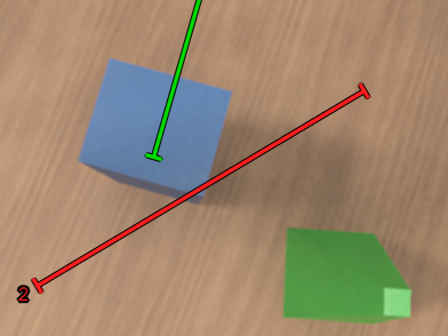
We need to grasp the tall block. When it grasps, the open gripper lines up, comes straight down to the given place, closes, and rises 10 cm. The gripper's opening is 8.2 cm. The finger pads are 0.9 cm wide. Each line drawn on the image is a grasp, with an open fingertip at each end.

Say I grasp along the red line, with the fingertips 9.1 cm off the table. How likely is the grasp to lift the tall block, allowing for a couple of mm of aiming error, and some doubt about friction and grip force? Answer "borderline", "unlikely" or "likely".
unlikely
